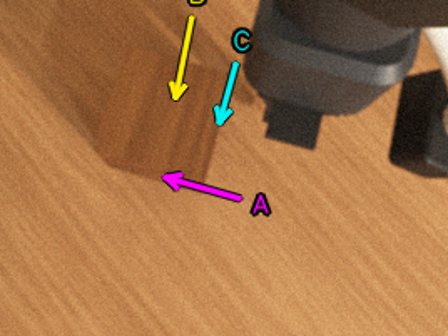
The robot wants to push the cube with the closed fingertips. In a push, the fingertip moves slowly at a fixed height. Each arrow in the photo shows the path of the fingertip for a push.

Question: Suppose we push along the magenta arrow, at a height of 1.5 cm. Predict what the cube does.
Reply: It slides, and turns clockwise by about 25° (seen from above).
